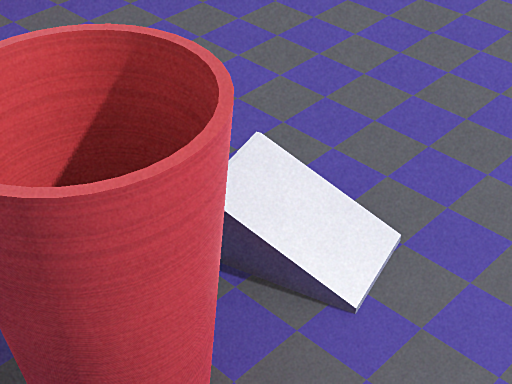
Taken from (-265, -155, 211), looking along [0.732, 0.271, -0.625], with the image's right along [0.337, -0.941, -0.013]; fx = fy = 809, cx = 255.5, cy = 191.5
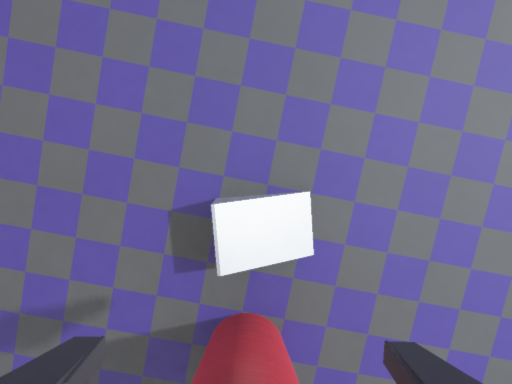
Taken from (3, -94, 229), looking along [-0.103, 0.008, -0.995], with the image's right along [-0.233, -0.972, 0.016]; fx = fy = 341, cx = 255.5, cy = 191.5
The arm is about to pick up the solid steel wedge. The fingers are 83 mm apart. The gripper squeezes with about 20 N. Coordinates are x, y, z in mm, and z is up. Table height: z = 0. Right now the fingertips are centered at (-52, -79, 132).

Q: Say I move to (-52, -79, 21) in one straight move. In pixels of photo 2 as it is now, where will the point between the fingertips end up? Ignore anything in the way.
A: (248, 249)

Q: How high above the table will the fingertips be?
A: 21 mm

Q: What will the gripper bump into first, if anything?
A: Nothing
